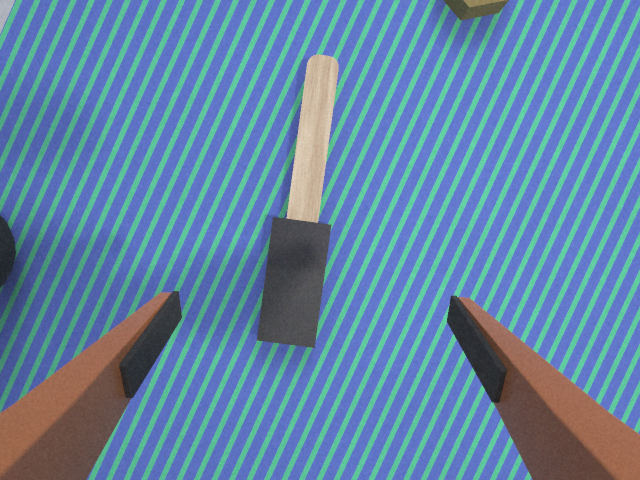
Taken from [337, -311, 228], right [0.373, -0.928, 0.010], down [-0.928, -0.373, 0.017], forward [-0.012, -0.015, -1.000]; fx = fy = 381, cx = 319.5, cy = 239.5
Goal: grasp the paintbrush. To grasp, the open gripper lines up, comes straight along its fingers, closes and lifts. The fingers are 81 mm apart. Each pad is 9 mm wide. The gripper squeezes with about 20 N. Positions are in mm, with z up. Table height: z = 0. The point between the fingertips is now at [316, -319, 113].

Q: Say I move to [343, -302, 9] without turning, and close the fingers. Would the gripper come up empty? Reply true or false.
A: false

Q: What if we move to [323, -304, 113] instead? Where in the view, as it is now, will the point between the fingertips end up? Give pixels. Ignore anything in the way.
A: [276, 266]

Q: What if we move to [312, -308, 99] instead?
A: [281, 296]
